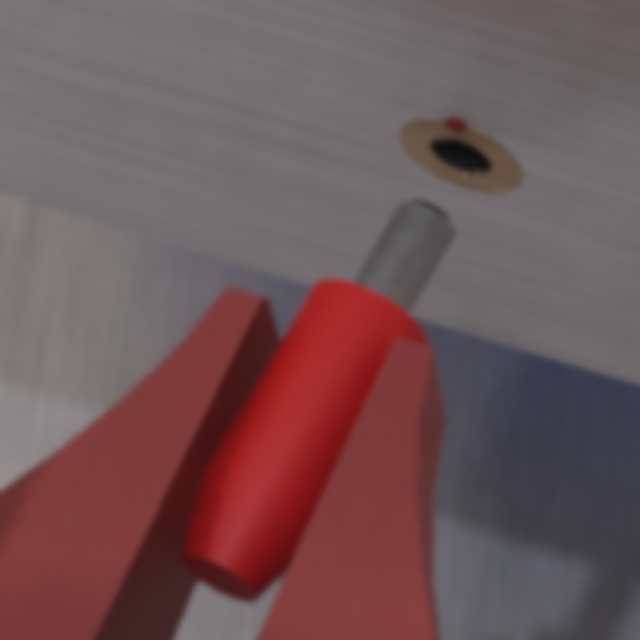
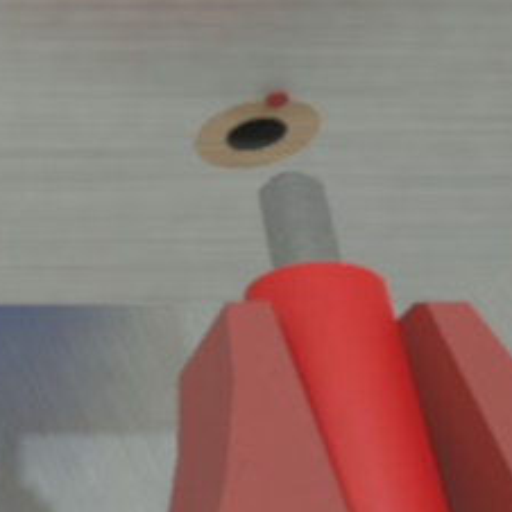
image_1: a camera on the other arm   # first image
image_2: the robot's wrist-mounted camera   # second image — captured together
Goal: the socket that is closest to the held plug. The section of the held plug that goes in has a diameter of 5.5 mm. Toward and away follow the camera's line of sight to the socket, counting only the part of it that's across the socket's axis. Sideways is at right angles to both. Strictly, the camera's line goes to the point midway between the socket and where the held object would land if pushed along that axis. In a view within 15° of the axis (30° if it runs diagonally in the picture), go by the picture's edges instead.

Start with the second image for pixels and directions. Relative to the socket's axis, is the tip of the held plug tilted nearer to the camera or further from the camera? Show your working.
If it were straight, the held plug would be seen about 60° from end-on
It's seen about 57° from end-on
Its tail end leans 60 - 57 = 3° nearer to the camera, so its tip points further from the camera
Answer: Further
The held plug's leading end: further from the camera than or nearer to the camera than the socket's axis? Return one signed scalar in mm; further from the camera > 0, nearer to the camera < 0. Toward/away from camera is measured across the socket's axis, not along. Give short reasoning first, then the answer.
The second image: tip at (289, 184), socket at (256, 134)
The first image: tip at (430, 213), socket at (461, 155)
Let g be the gap along the axis, d the offset away from the second image's camera, and s the offset to the right in the second image
s ≈ 1.3 mm
In the second image it looks 5.1 mm out along the axis: 0.84 g + 0.55 d = 5.1
In the first image it looks -0.5 mm across the axis (right is positive): 0.69 d + 0.73 s = -0.5
Solving: g = 7.4 mm, d = -2.1 mm
Answer: -2.1
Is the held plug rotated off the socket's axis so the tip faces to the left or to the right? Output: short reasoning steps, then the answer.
Tip at (289, 184)
20 mm back along its center line: (336, 399)
If it were straight, that would be at (364, 402)
The difference has a component of 26.7 px to the left
At about 14.15 px/mm, that's 26.7 / 14.15 = 1.9 mm
Its tail end leans asin(1.9 / 20) = 5° that way, so its tip points to the right
Answer: Right
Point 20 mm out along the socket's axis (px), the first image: (378, 350)
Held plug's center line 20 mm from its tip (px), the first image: (320, 404)
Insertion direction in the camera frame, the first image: [0.33, -0.84, 0.43]
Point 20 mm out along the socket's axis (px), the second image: (320, 326)
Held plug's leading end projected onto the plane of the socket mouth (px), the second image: (266, 119)
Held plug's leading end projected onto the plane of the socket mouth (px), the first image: (461, 142)
